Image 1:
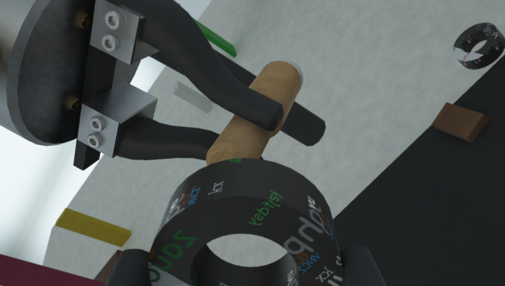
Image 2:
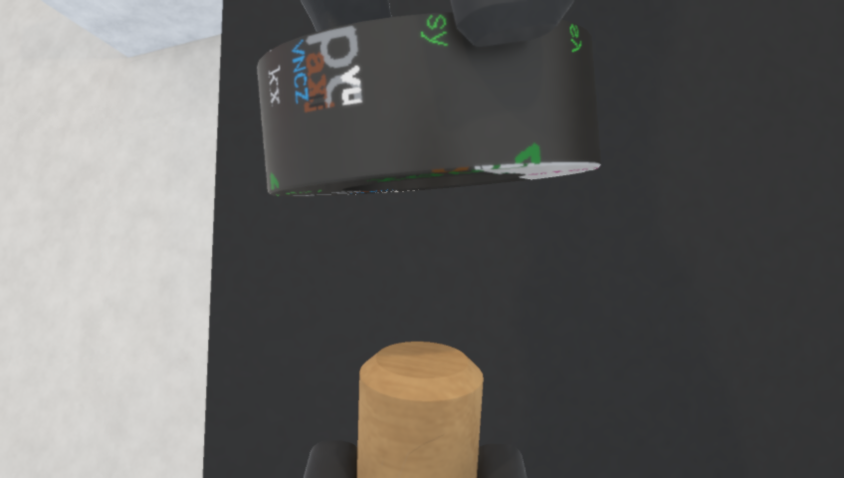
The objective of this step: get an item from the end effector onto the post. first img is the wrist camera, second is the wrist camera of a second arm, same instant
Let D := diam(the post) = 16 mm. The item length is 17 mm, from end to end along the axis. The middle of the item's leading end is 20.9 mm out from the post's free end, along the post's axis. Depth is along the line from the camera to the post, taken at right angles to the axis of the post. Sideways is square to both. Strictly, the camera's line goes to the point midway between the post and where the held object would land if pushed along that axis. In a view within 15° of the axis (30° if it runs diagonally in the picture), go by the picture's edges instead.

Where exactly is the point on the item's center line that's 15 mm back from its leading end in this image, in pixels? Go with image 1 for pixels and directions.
(244, 270)

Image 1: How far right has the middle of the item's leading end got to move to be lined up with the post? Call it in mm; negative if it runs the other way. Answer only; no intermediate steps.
-14

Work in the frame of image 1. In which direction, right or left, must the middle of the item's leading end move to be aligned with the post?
Left

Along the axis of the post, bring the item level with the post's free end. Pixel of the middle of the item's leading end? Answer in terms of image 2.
(427, 321)

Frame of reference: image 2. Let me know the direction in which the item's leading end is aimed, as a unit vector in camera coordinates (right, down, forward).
[0.08, 1.00, 0.03]

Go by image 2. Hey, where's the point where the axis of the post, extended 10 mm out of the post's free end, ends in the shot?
(425, 284)

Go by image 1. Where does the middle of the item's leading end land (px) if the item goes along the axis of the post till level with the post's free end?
(267, 188)

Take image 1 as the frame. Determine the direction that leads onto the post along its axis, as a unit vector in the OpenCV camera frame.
[0.28, -0.48, 0.83]

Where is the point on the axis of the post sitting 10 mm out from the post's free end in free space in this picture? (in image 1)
(216, 184)

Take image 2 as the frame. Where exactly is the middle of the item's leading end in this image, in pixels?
(433, 182)

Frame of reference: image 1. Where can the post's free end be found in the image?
(227, 167)

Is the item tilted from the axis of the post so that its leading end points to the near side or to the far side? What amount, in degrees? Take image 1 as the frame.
Far side, 7.9°

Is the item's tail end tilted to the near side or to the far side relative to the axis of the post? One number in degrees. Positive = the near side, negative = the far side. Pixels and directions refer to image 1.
7.9

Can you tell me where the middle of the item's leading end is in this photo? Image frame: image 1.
(248, 231)

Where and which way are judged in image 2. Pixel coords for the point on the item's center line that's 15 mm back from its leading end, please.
(425, 77)

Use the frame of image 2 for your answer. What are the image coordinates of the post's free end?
(422, 358)

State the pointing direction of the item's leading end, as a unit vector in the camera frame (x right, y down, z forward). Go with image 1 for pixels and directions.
[0.05, -0.45, 0.89]
